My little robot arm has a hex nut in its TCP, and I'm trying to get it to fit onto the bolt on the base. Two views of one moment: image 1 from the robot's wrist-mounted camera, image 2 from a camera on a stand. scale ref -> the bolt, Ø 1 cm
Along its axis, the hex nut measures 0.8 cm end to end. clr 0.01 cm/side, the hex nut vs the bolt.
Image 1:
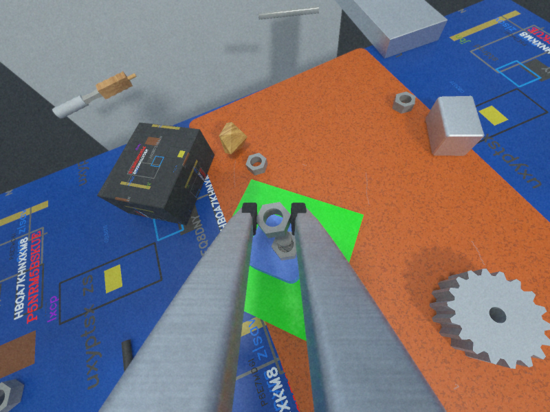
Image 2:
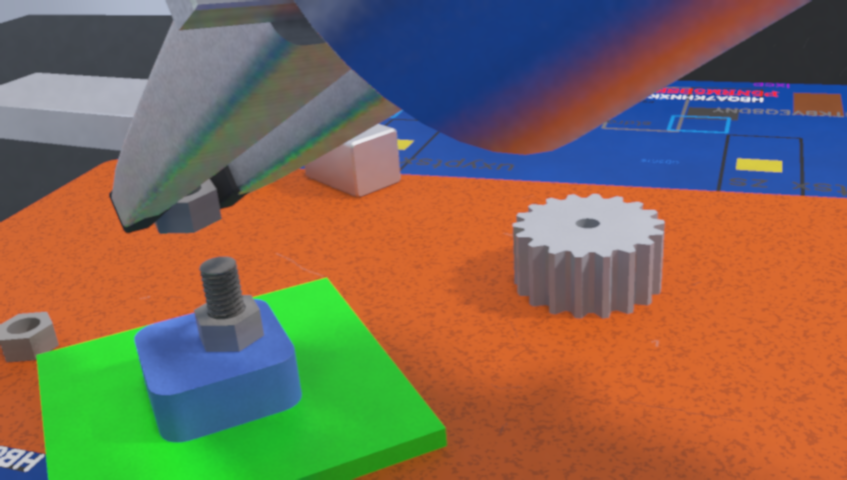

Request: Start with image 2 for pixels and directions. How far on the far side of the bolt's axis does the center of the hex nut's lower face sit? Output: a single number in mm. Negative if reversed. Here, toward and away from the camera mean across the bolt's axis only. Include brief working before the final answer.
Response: Image 2: lower end at (187, 220), bolt at (217, 264)
Image 1: lower end at (275, 223), bolt at (283, 238)
Let g be the gap along the axis, d the offset away from image 2's camera, and s the offset to the right in image 2
s ≈ -5.3 mm
In image 2 it looks 12.5 mm out along the axis: 0.9 g + 0.43 d + 0.01 s = 12.5
In image 1 it looks -1.8 mm across the axis (right is positive): 0.73 d + 0.69 s = -1.8
Solving: g = 12.7 mm, d = 2.5 mm
Final answer: 2.5

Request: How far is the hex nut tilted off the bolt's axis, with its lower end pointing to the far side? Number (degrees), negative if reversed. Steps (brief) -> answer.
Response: If it were straight, the hex nut would be seen about 68° from end-on
It's seen about 68° from end-on
Its rear end leans 68 - 68 = 0°
Final answer: 0

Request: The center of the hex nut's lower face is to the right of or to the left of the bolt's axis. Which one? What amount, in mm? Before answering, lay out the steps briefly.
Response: Lower end at (187, 220), bolt at (217, 264)
Gap along the axis ≈ 12.7 mm
Pushed straight on, it lands at (196, 264)
Its miss has a component of 20.8 px left
Scale that way ≈ 3.9 px/mm
Offset = 20.8 / 3.9 = 5.3 mm
Final answer: 5.3 mm left
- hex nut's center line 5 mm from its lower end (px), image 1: (273, 219)
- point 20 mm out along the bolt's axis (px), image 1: (279, 226)
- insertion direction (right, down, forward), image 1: [0.12, 0.41, 0.91]
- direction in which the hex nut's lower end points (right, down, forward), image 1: [0.12, 0.41, 0.91]
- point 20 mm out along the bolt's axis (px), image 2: (204, 194)
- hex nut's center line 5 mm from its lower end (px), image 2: (183, 202)
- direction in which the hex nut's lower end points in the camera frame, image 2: [0.07, 0.90, 0.43]
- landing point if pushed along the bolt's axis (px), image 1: (277, 230)

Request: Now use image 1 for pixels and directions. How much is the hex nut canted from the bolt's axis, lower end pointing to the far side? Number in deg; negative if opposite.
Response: 0

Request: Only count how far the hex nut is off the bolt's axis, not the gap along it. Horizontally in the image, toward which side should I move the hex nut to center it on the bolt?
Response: The right.

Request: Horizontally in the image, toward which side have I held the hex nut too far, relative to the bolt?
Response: The left.
